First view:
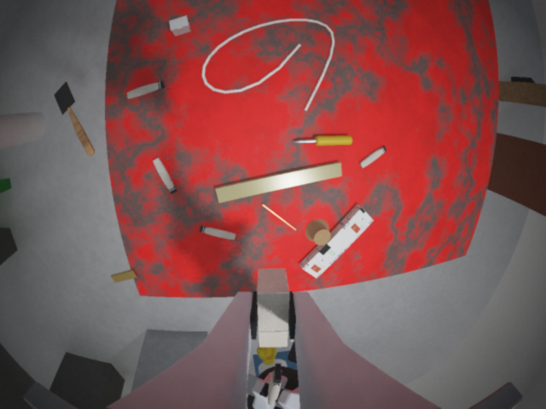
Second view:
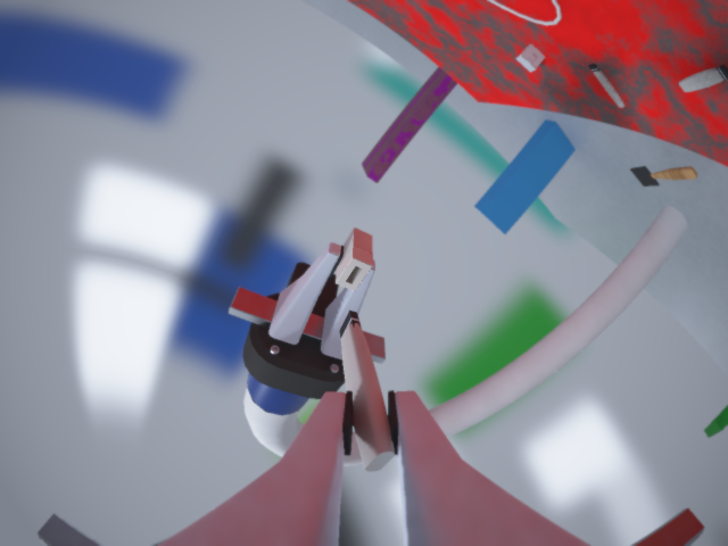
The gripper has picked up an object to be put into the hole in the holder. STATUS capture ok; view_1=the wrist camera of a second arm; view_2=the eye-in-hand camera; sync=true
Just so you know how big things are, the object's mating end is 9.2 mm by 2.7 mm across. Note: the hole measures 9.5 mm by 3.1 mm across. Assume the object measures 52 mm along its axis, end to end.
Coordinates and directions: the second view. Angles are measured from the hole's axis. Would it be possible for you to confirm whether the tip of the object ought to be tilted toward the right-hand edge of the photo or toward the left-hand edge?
It ought to be tilted toward the right-hand edge.

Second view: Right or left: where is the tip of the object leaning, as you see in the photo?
left

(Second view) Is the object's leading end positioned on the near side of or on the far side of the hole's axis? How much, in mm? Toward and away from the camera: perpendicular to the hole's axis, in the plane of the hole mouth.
near side, 3.7 mm

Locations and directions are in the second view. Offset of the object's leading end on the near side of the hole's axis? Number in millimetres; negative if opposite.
+3.7

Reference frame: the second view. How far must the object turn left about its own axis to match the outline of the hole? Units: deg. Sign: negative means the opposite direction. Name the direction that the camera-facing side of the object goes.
-3

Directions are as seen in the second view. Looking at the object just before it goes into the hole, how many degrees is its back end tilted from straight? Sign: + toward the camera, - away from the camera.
+12°

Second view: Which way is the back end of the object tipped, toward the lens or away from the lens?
Toward the lens

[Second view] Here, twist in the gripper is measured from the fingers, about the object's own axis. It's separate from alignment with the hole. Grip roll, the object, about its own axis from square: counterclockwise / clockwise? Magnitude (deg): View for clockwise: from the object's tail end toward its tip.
clockwise, 26°

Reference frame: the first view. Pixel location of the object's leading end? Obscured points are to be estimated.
[278, 371]

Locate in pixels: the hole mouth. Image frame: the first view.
[272, 332]

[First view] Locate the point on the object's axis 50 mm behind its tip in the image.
[271, 398]

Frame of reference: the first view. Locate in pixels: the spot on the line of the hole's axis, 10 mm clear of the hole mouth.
[272, 350]

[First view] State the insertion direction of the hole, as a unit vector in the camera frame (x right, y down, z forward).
[0.00, -0.98, -0.20]

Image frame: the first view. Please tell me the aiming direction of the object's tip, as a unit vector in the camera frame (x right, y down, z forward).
[0.07, -0.90, -0.44]

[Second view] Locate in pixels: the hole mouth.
[353, 275]

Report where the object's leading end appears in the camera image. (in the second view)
[348, 321]

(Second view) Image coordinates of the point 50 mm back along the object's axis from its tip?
[377, 452]

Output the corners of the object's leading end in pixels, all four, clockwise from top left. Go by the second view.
[349, 310], [356, 312], [346, 331], [339, 330]

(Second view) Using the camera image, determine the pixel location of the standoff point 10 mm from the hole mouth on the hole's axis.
[352, 291]

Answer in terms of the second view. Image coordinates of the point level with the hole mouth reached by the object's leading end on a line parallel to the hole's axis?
[351, 268]

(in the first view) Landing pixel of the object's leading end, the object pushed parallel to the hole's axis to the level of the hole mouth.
[279, 327]
